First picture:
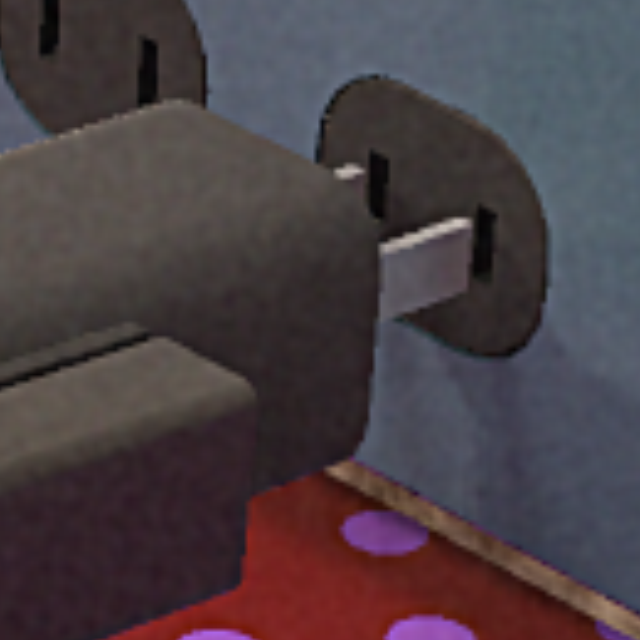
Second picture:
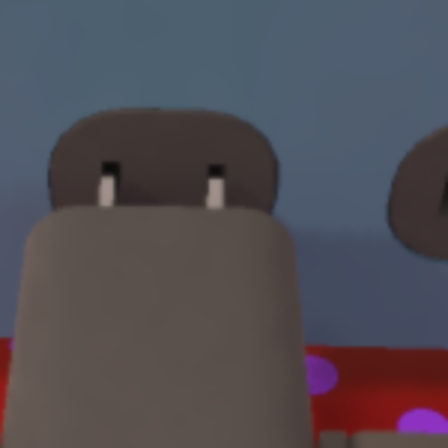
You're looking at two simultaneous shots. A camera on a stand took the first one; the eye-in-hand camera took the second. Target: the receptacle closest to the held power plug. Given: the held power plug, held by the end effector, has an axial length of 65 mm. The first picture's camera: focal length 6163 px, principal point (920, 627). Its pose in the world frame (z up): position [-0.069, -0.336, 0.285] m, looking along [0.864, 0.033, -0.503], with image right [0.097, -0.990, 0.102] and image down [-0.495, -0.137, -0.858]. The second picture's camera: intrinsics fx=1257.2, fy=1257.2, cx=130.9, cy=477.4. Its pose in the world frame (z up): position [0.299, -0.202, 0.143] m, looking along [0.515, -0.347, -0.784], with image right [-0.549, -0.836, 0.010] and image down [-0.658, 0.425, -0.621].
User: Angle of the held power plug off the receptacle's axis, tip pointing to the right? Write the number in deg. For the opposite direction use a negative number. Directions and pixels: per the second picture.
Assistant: 0

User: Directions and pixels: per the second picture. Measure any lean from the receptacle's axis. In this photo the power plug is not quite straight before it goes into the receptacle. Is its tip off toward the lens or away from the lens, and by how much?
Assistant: Away from the lens, 3°

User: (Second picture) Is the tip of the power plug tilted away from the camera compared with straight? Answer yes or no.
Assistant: yes

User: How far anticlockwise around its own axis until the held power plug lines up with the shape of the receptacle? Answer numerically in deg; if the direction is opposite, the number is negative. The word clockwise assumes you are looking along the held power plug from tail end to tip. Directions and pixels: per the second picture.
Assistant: -1
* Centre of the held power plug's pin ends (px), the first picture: (412, 226)
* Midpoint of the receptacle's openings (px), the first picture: (430, 218)
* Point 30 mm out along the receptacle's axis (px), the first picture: (174, 323)
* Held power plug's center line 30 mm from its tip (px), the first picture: (156, 316)
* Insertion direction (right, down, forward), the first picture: [0.64, -0.33, 0.69]
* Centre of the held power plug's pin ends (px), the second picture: (161, 199)
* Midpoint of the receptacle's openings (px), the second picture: (163, 187)
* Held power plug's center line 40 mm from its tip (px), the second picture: (157, 444)
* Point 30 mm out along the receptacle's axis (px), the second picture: (160, 368)
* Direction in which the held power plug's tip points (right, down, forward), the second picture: [0.03, -0.75, 0.66]
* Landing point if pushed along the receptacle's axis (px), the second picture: (161, 188)
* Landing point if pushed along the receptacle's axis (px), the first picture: (428, 220)
